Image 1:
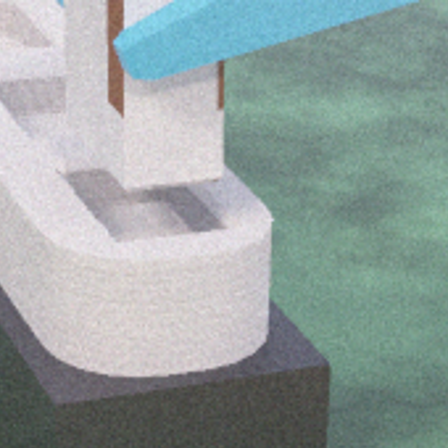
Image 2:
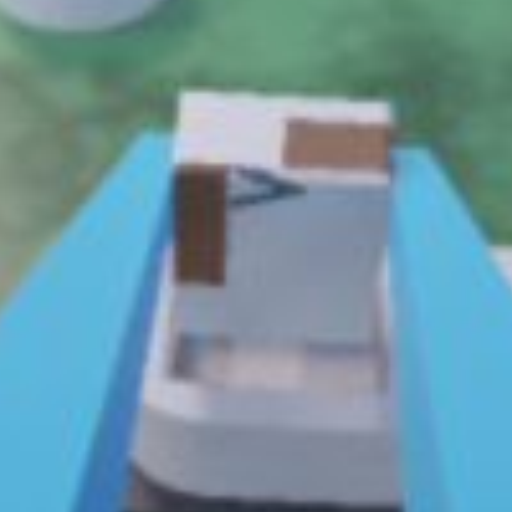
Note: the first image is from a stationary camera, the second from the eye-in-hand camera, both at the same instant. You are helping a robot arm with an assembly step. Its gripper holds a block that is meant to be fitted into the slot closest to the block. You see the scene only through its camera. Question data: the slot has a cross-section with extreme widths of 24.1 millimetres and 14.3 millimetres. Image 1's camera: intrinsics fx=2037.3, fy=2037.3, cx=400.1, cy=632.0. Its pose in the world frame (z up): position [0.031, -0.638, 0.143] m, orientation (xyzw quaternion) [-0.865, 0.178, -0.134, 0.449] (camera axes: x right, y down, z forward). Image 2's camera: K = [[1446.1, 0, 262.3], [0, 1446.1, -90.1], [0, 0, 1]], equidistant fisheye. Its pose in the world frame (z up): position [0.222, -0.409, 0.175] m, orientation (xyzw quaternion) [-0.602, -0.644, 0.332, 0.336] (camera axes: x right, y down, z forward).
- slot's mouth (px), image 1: (143, 193)
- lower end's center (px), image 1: (142, 156)
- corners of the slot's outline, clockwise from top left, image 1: (59, 164), (164, 153), (232, 224), (120, 237)
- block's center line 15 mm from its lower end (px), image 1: (142, 36)
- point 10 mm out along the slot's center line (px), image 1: (143, 116)
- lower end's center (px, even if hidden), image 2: (274, 303)
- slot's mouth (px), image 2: (278, 334)
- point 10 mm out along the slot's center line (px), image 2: (282, 278)
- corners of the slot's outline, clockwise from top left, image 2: (181, 283), (381, 294), (382, 387), (170, 375)
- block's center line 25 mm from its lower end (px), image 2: (284, 145)
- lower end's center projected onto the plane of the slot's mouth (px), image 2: (272, 331)
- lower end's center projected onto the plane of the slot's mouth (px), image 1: (142, 196)
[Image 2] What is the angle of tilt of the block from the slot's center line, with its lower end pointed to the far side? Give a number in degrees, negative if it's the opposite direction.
0
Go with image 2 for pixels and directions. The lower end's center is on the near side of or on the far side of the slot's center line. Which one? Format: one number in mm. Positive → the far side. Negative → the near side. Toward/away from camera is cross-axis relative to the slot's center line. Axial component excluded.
0.5
